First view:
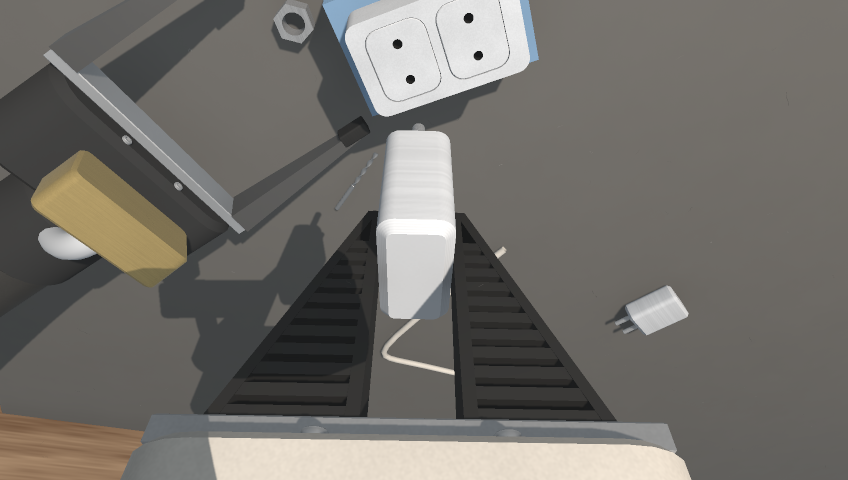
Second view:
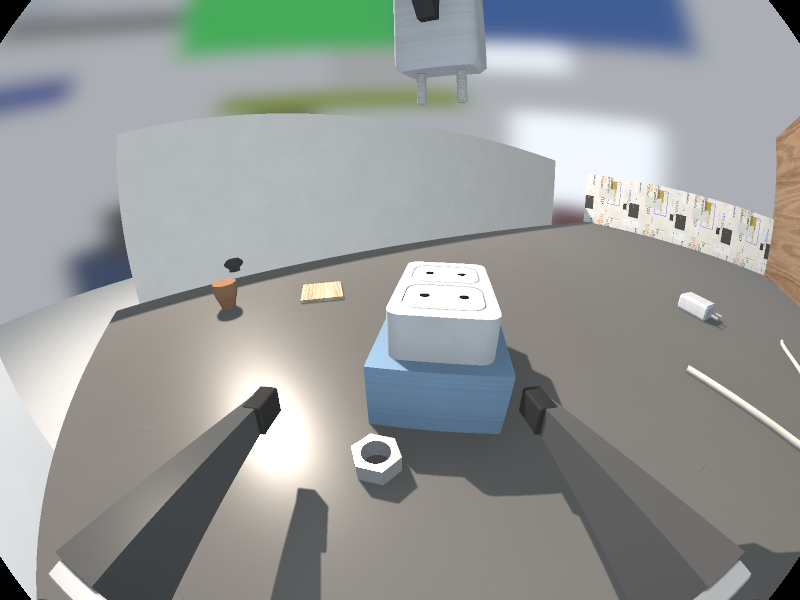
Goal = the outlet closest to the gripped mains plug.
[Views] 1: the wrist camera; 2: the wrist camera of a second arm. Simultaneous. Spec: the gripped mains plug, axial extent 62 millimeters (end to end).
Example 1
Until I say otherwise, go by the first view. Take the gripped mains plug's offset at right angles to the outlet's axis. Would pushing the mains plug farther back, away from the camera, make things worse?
No
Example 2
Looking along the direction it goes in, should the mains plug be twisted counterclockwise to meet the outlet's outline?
Yes.
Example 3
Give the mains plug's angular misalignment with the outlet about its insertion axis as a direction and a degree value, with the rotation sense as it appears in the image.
clockwise 20 deg
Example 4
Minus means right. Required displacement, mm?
2.3 mm
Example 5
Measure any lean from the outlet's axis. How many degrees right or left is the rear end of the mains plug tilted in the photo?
4° left.
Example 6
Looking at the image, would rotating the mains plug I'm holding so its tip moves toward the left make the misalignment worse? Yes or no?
No
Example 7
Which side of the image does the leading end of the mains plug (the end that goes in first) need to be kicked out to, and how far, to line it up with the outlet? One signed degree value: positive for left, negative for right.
4°
